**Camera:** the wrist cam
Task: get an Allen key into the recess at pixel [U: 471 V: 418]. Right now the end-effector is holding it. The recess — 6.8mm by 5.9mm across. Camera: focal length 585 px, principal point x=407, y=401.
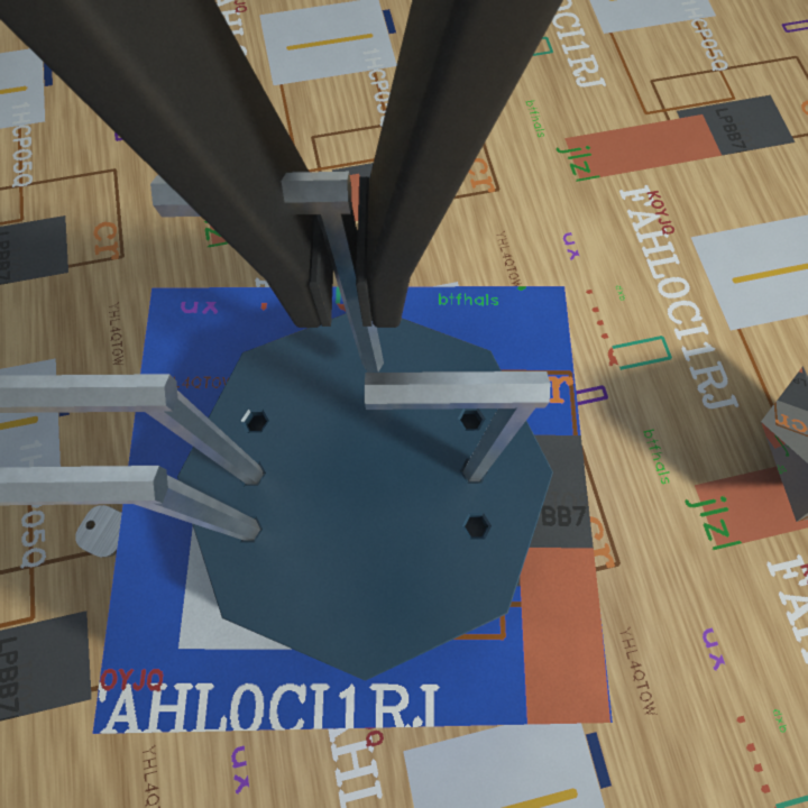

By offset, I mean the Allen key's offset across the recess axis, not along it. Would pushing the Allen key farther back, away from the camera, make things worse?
Yes
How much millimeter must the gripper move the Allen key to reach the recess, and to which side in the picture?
31.2 mm to the right
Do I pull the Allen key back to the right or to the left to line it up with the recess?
right
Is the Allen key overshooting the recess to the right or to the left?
left
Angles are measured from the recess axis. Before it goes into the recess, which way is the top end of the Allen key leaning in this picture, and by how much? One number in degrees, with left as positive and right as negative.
3°
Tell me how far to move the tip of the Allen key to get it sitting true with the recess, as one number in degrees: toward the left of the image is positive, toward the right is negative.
3°
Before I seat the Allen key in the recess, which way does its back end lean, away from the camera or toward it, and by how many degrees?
Toward the camera, by 2 degrees.
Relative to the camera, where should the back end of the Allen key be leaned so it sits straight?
Away from the camera
